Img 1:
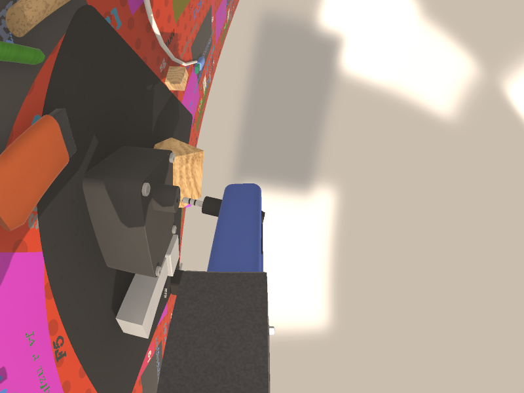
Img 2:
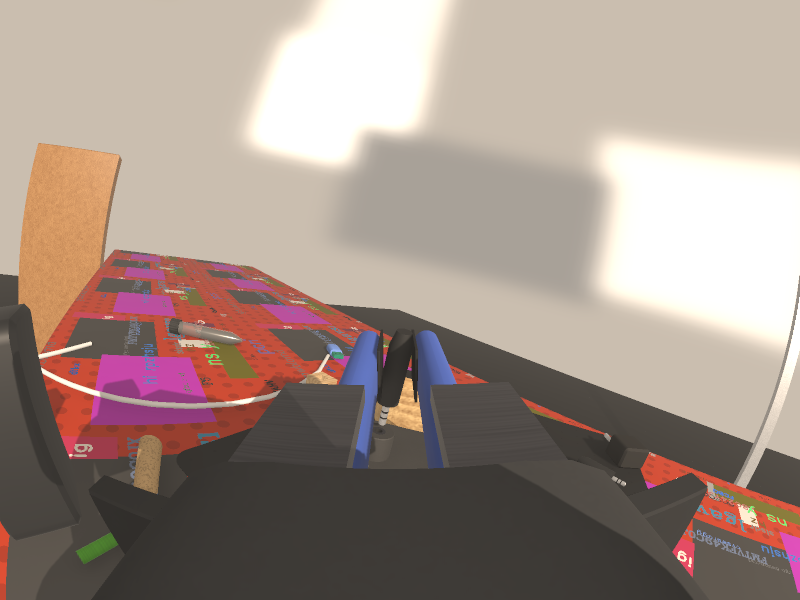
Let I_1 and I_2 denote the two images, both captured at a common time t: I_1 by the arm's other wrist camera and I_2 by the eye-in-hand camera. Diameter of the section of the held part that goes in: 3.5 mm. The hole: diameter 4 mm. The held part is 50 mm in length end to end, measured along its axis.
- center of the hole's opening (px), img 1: (177, 199)
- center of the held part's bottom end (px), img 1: (182, 199)
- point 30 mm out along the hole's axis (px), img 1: (226, 205)
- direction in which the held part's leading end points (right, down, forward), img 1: [-0.98, -0.21, -0.01]
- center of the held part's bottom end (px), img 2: (381, 424)
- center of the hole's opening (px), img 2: (378, 430)
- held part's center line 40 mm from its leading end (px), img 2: (399, 352)
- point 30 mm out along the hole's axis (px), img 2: (391, 374)
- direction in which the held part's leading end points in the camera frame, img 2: [-0.22, 0.94, 0.28]
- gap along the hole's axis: 3.0 mm
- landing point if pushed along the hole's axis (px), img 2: (380, 429)
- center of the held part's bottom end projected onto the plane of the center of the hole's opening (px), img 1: (178, 198)
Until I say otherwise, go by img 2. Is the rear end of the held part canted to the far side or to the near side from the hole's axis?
near side
